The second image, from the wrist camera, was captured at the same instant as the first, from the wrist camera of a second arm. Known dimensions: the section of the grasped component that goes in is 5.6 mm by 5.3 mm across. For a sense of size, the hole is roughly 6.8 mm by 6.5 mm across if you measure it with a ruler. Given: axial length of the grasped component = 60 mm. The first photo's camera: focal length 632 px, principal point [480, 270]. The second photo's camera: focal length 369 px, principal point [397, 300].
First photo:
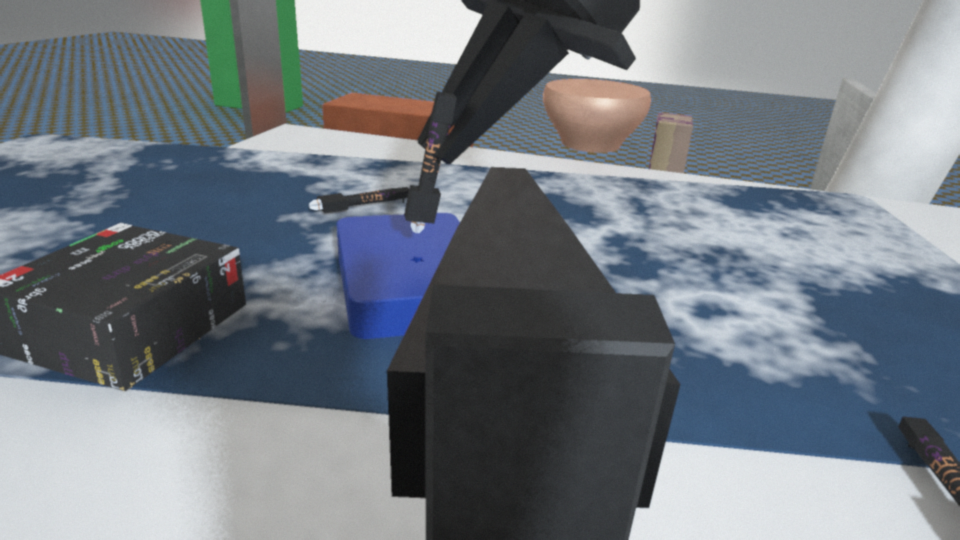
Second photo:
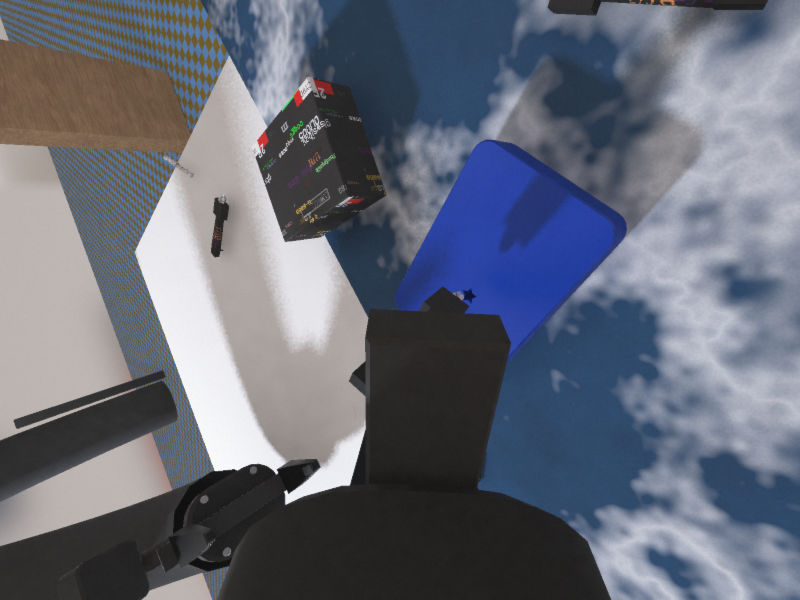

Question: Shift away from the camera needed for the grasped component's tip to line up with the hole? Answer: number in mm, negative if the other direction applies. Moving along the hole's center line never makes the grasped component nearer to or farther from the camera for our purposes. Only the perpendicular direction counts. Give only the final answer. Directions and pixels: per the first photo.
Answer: -4.2

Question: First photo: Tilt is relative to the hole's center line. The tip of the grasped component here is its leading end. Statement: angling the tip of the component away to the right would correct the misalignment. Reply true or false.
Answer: true

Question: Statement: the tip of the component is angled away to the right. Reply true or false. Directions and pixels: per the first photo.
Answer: false

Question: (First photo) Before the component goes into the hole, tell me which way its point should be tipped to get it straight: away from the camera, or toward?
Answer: Toward

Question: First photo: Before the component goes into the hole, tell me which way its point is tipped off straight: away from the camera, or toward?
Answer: Away
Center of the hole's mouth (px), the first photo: [417, 259]
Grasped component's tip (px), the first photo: [416, 231]
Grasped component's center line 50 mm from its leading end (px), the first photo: [441, 119]
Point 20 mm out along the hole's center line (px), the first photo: [417, 216]
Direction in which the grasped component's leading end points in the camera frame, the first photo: [-0.24, 0.84, 0.49]
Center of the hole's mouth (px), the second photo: [468, 295]
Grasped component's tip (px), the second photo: [460, 294]
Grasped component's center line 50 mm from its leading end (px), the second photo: [382, 365]
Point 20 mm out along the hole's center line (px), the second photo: [441, 307]
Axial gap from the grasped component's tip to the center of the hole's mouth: 11.2 mm
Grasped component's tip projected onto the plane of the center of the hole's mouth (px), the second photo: [474, 288]
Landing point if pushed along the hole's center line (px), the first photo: [416, 255]
